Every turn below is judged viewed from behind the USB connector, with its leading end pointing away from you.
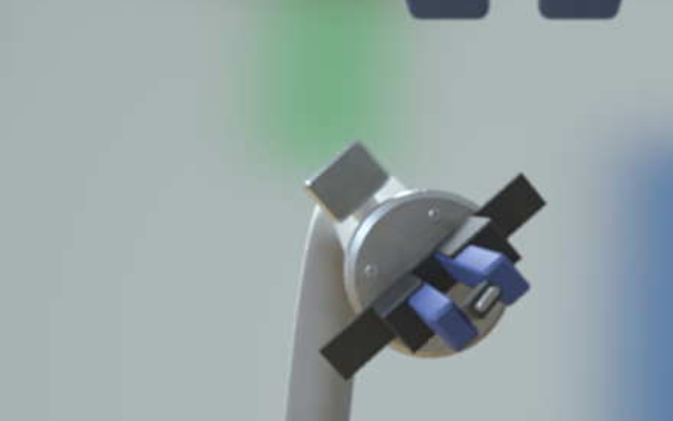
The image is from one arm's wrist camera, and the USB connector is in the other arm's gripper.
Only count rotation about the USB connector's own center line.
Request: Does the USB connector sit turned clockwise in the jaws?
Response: Yes
